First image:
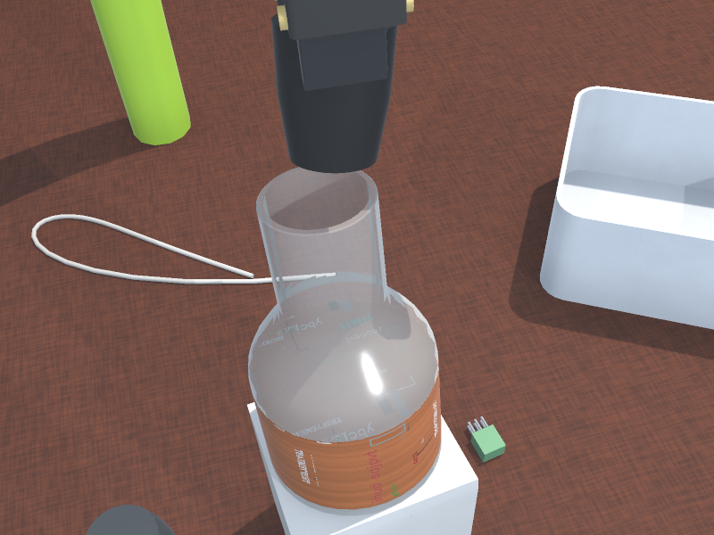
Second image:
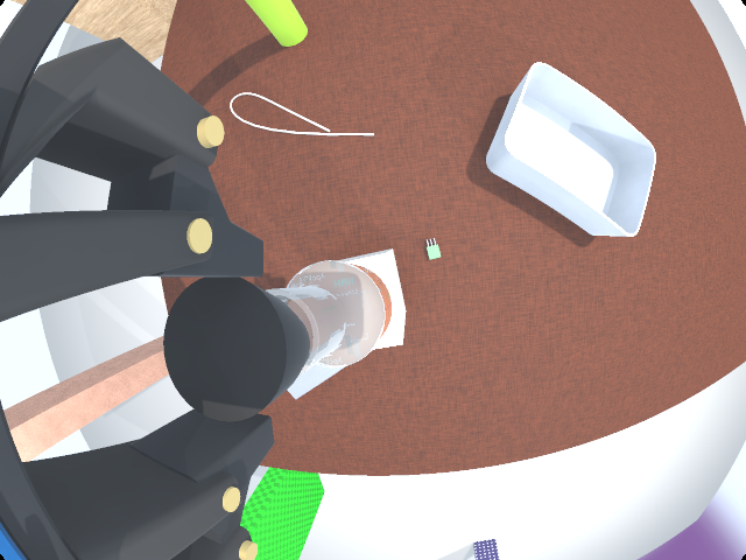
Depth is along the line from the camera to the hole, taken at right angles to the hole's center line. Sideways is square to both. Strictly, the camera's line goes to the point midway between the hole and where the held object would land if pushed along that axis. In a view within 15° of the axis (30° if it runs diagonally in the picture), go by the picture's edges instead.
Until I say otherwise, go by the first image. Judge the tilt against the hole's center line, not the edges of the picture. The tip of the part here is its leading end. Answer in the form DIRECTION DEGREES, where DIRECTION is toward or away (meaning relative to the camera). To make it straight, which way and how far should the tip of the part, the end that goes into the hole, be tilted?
away 10.9

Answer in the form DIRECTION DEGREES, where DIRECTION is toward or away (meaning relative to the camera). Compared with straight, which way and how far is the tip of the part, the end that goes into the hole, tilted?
toward 10.9

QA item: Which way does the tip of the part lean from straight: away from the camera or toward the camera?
The tip leans 10.9° toward the camera.

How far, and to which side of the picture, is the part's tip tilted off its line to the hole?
8.2° to the left

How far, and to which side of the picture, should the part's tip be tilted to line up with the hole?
8.2° to the right

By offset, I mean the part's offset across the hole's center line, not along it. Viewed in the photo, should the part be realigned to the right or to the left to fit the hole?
Left

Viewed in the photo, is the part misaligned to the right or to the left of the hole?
Right

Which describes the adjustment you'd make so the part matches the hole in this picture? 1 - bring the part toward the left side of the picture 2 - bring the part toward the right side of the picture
1
